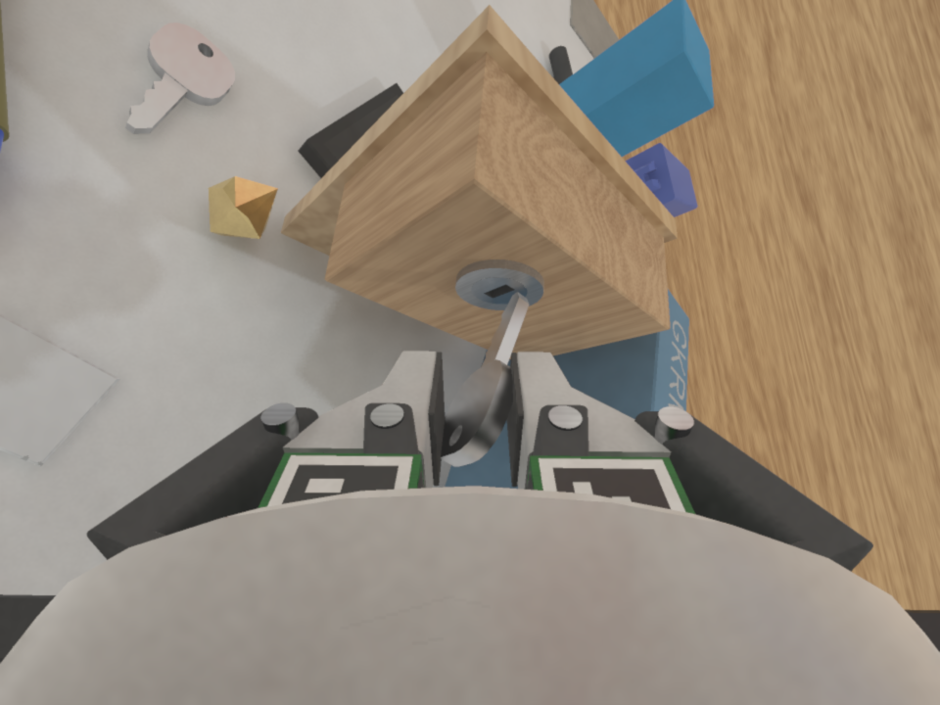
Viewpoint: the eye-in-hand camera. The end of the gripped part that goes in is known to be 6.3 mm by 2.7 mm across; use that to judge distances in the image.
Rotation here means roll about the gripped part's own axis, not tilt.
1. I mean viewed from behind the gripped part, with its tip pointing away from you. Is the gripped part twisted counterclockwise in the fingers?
no
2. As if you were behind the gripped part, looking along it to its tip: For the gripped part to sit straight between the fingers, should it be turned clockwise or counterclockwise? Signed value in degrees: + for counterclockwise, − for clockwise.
+30.9
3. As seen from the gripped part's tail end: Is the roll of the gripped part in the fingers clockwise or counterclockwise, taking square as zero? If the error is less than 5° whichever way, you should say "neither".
clockwise
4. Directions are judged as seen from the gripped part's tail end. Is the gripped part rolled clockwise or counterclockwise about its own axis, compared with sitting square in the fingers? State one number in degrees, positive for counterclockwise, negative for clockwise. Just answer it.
-30.9
